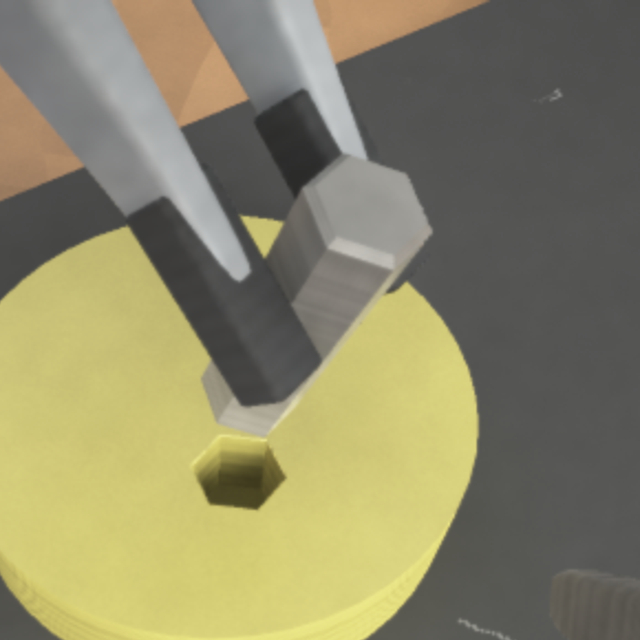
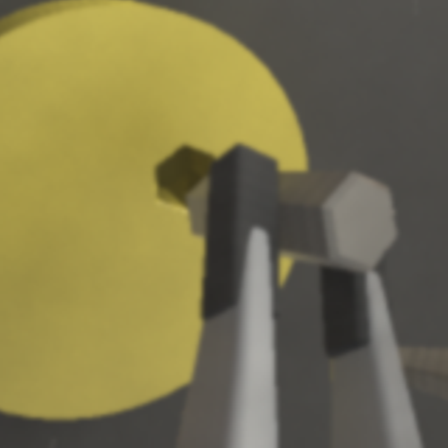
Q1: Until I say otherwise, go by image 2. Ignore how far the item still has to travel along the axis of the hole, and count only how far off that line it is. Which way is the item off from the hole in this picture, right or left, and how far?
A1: Left, 1 mm

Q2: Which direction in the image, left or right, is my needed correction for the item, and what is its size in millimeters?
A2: Right, 1 mm

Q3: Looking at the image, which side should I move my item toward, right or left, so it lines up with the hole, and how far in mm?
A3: Right, 1 mm

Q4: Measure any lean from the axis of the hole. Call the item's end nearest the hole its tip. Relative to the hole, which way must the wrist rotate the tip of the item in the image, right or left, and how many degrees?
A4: Right, 7 degrees

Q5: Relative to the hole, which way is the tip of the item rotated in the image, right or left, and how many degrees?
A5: Left, 7 degrees

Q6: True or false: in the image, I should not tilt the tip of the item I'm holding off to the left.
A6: True

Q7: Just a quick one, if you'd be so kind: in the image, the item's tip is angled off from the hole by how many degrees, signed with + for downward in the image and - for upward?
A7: +16°
